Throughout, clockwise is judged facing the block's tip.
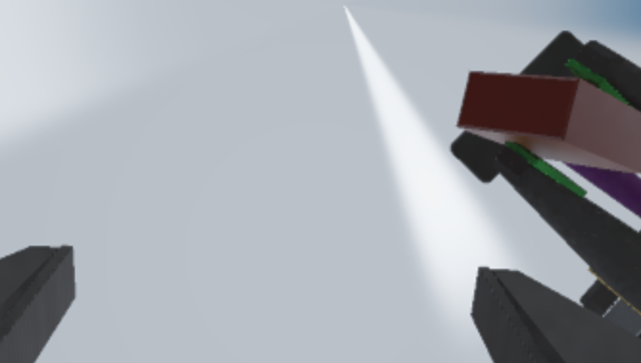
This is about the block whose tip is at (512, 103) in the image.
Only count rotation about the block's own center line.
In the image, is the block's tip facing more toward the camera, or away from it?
Toward
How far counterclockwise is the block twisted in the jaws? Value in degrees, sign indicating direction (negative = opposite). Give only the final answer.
25
